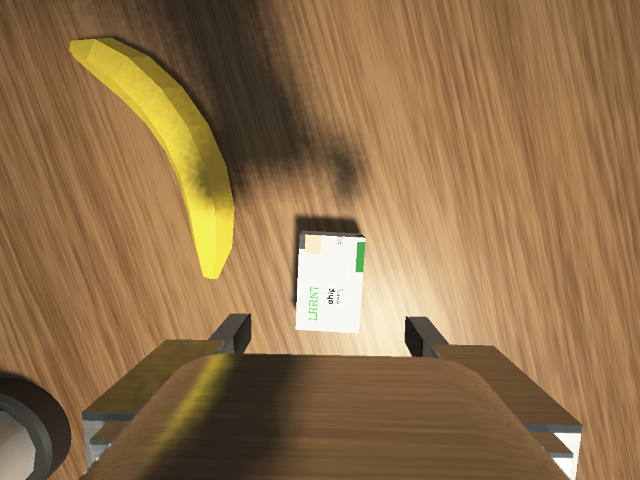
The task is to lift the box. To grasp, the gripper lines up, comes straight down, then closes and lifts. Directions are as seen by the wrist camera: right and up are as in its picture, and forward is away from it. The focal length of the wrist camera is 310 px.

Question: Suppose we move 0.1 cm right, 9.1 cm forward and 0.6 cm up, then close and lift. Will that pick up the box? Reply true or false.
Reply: true
